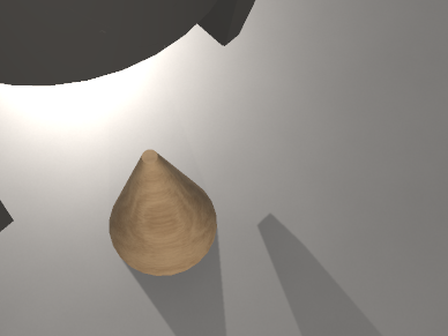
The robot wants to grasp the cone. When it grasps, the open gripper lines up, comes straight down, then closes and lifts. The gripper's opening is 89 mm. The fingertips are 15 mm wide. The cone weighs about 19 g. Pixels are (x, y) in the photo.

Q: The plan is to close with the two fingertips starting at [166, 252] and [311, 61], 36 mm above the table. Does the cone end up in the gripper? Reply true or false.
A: false
